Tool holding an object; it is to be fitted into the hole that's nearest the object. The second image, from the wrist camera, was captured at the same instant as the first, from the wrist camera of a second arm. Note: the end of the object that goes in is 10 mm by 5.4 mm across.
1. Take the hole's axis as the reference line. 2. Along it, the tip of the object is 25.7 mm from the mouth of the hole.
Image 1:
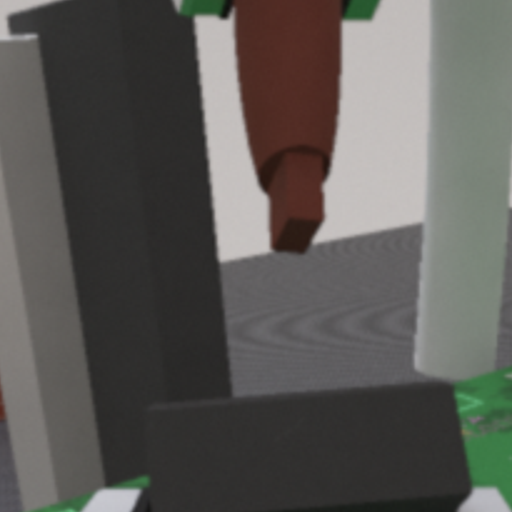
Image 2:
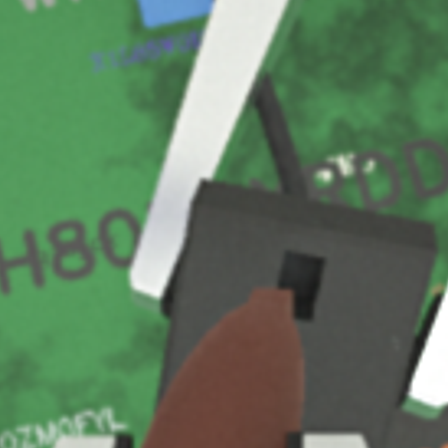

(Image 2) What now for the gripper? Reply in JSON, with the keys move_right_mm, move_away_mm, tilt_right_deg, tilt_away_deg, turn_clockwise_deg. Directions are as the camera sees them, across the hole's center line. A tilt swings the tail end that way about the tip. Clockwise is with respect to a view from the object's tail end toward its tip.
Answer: {"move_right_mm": 2.8, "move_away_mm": 4.1, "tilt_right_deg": 5, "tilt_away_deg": 0, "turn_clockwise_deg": 12}
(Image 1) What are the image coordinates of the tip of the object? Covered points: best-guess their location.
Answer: (296, 236)
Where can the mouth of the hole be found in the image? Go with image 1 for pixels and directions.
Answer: (295, 414)
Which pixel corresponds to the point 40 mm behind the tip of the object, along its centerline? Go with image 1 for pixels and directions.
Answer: (286, 13)
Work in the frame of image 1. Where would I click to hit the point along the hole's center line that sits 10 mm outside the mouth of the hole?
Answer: (286, 349)
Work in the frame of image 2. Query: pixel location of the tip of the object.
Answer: (273, 320)
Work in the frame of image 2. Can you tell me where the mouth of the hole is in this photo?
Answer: (298, 286)
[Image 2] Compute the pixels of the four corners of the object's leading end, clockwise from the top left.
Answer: (255, 288), (291, 289), (291, 351), (256, 349)
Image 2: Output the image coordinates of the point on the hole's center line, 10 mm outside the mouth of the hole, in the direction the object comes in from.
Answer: (295, 309)
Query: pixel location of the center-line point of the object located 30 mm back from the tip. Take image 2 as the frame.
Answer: (238, 408)
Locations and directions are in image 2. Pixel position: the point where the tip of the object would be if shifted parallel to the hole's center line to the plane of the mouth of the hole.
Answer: (285, 260)
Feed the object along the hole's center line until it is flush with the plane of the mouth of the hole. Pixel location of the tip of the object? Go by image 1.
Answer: (319, 402)
